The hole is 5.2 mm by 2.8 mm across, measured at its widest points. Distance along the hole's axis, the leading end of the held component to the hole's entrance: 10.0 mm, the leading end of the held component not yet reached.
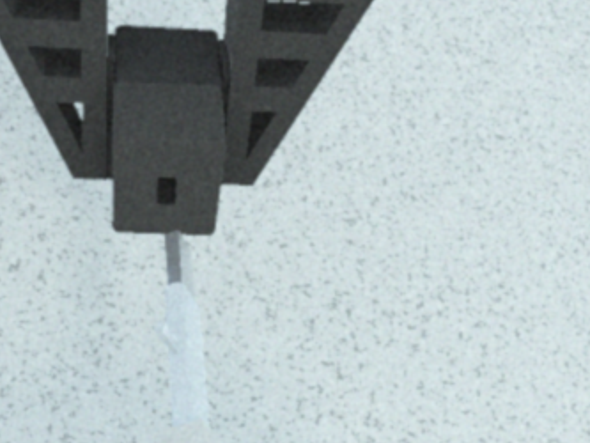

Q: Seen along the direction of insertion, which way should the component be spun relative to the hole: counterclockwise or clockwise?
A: It should be spun clockwise.

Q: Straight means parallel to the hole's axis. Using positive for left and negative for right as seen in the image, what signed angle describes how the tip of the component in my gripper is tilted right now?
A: 2°

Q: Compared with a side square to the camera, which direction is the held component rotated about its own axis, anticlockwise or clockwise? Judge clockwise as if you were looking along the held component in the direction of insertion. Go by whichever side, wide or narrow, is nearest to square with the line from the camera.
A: anticlockwise

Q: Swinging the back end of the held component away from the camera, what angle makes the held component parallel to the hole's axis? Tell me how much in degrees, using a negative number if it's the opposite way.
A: 1

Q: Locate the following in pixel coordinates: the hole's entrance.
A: (166, 191)

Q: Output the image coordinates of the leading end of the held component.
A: (177, 242)

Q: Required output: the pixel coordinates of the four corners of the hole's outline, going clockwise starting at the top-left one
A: (157, 176), (177, 177), (175, 204), (156, 204)

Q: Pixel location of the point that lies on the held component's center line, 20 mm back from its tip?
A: (186, 353)

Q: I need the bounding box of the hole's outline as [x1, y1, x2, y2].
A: [156, 176, 177, 204]

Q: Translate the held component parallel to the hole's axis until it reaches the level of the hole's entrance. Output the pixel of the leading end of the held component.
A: (176, 191)

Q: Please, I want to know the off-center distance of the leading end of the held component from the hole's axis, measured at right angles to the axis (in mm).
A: 1
